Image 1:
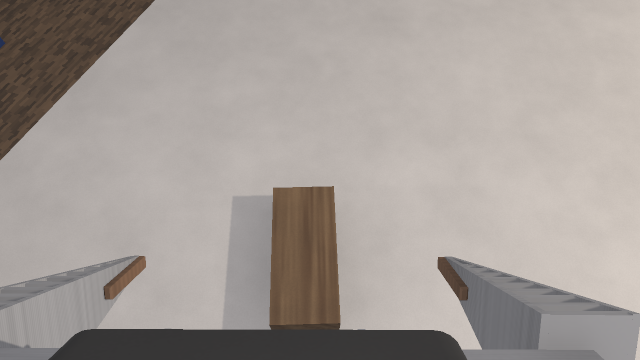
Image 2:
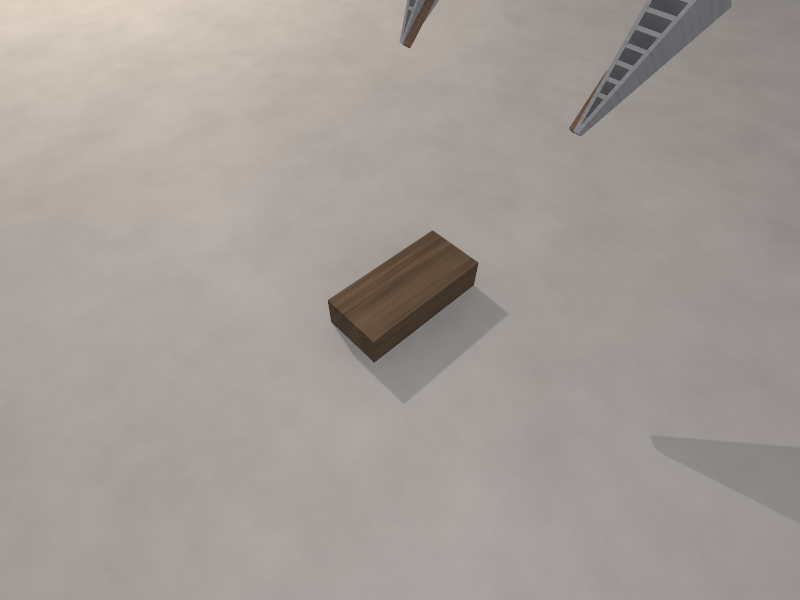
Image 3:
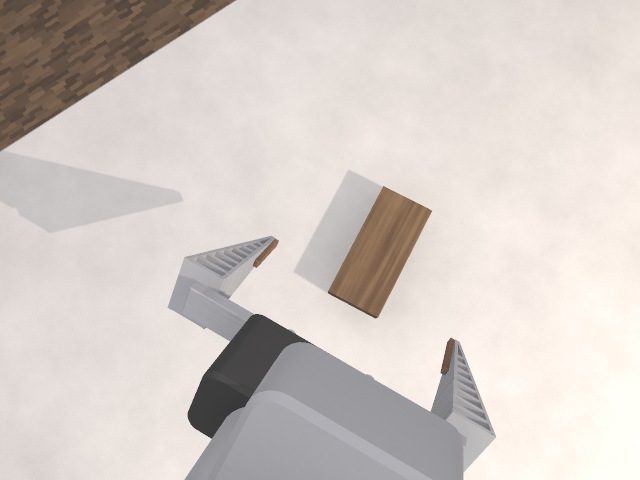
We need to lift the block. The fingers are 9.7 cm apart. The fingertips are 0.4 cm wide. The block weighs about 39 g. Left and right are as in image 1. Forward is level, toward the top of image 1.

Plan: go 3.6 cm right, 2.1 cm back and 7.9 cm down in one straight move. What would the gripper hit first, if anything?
Nothing
